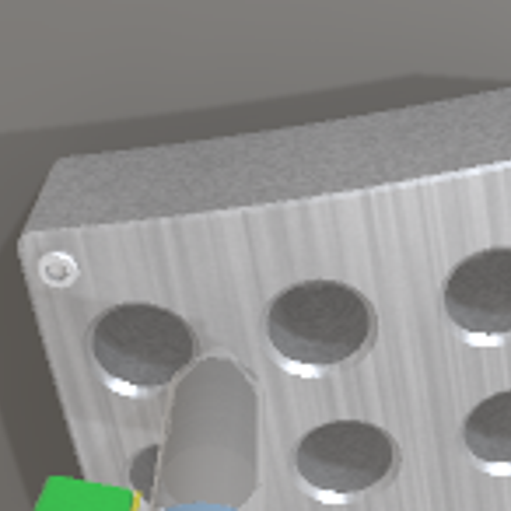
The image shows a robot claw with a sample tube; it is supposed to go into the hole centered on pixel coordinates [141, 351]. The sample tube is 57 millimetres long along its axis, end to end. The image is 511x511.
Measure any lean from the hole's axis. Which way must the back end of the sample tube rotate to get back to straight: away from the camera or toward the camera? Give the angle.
Away from the camera, 3°
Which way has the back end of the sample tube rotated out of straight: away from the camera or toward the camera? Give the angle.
Toward the camera, 3°
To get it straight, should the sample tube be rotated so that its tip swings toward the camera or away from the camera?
Toward the camera
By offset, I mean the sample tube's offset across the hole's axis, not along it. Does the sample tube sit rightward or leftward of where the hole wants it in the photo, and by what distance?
Rightward, 10.8 mm
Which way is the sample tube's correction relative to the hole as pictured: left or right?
Left
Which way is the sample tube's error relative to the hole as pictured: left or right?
Right
